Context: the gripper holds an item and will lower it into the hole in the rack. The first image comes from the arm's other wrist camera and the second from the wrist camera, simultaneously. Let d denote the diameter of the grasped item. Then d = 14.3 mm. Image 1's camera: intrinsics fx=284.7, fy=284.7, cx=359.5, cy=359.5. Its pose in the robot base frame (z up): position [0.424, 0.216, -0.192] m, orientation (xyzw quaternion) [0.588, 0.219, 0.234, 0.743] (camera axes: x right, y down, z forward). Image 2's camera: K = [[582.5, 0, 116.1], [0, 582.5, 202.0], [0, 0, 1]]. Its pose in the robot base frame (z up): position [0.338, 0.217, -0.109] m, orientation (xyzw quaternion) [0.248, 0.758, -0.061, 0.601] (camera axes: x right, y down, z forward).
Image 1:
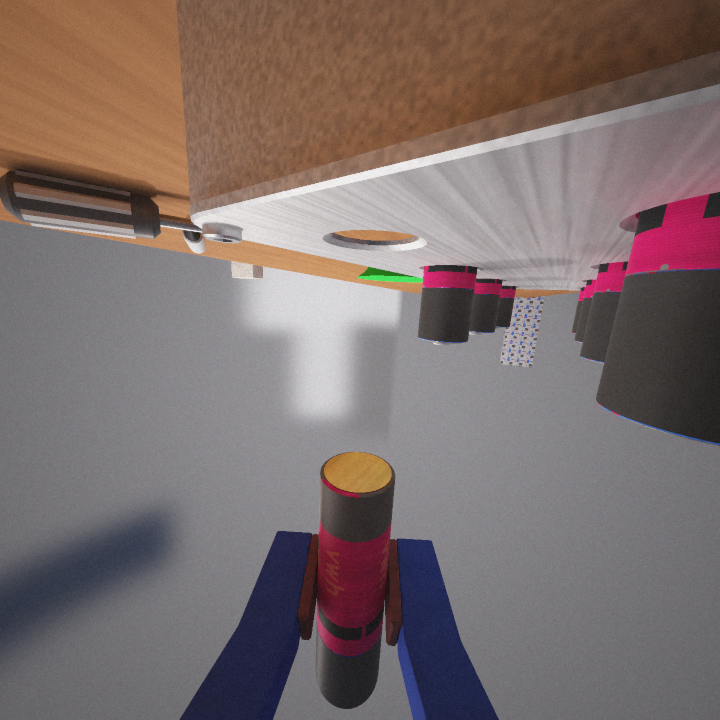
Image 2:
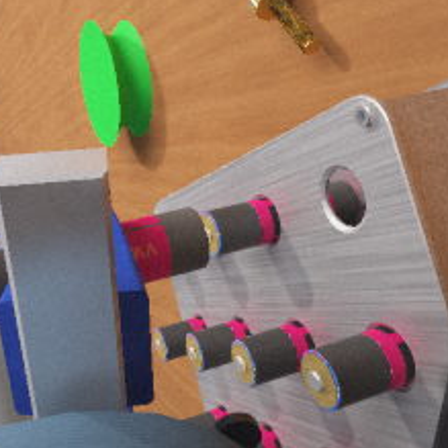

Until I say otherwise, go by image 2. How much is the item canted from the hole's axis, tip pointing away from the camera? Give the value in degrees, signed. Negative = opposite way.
0.0

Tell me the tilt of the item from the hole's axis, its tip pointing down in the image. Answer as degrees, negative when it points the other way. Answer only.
0.0

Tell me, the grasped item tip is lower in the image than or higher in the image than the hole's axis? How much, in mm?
0.6 mm lower

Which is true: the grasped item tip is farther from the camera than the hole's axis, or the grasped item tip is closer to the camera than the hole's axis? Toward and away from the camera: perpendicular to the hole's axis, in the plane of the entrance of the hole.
Closer

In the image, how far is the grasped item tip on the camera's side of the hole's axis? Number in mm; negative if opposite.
+2.1
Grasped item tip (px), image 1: (357, 470)
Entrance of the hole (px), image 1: (374, 242)
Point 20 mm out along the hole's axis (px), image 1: (367, 359)
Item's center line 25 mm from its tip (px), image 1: (352, 576)
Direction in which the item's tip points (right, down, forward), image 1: [0.05, -0.98, -0.21]
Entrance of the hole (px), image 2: (341, 199)
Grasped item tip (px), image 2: (196, 237)
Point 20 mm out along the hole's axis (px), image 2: (272, 216)
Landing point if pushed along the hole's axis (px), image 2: (347, 199)
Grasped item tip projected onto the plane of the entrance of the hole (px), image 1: (370, 239)
